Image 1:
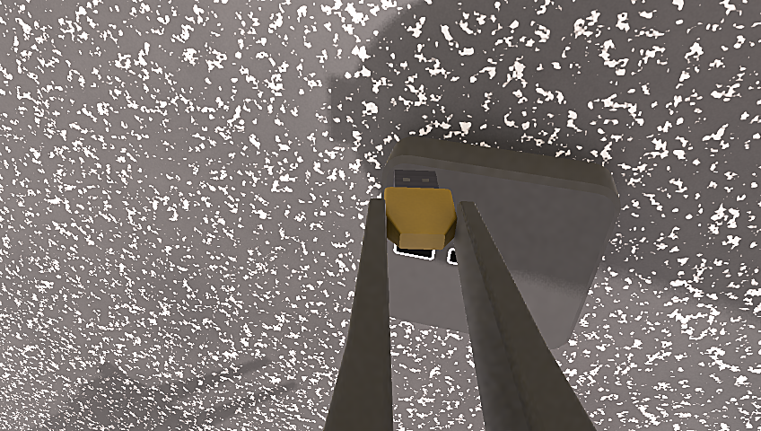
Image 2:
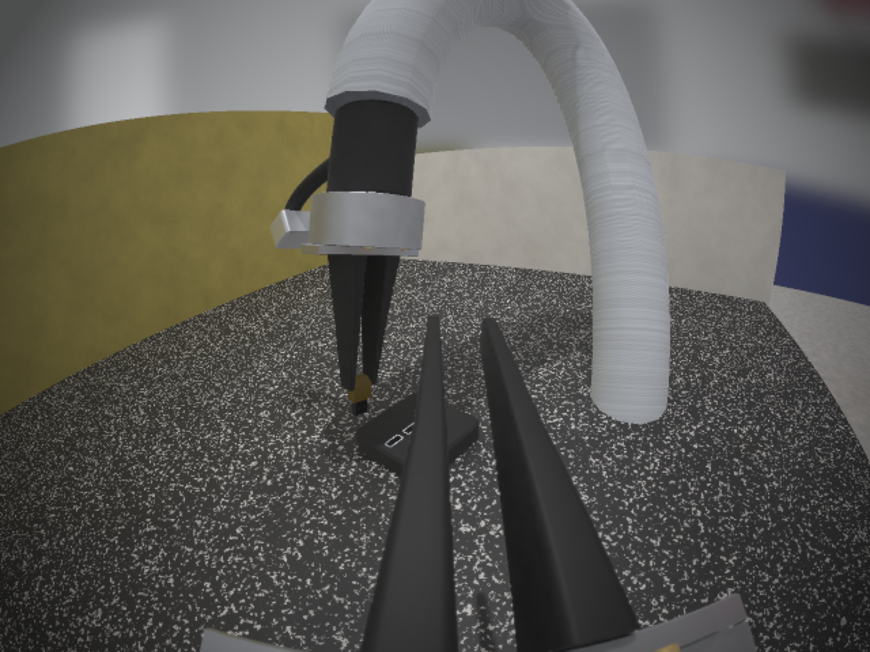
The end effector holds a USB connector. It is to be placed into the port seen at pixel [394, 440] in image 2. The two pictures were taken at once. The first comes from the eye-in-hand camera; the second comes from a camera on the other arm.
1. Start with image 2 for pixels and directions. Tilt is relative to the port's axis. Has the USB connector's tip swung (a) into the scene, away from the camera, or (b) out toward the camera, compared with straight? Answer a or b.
b
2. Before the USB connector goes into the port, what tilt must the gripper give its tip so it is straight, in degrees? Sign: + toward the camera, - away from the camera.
-8°
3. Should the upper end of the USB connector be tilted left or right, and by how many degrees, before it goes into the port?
Left, 10 degrees
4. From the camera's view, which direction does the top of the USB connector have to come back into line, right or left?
Left
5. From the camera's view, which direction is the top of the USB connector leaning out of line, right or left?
Right
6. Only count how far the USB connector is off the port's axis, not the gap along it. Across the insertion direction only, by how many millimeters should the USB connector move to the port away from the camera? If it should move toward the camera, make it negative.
-27.3 mm
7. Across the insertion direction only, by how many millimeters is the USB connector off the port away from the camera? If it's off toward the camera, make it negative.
+27.3 mm
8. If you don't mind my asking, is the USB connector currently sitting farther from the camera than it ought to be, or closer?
farther
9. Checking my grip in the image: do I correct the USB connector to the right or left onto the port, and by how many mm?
Right, 21.5 mm
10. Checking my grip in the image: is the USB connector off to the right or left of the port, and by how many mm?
Left, 21.5 mm
